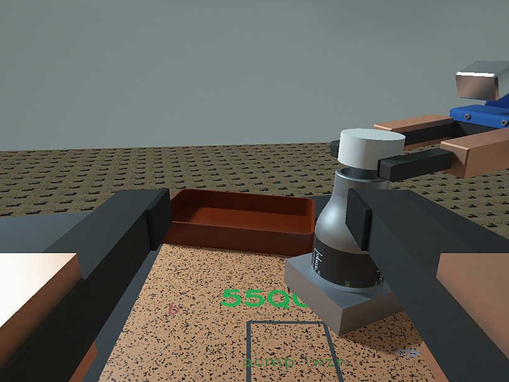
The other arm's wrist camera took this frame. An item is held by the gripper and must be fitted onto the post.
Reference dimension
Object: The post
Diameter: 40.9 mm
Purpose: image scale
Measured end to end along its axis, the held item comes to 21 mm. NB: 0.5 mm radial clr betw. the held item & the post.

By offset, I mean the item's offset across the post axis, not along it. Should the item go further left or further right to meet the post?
left

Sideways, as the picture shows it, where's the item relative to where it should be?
Too far right
